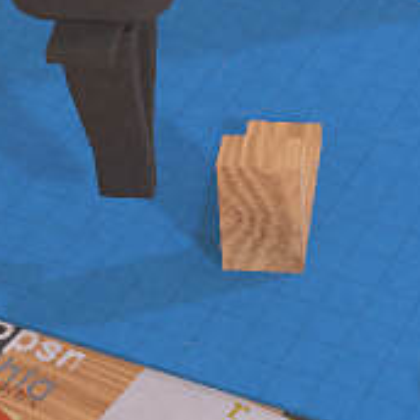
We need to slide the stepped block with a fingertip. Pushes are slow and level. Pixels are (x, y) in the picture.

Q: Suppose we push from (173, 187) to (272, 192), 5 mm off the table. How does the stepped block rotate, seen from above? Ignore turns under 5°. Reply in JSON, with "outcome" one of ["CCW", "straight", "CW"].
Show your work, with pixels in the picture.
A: In the picture, it goes mostly right.
The center of mass is at (268, 194). Projected to the push's height, it's at (269, 218).
The push's line passes above the center of mass.
Pushing right, above the center of mass, turns it clockwise.
Answer: {"outcome": "CW"}
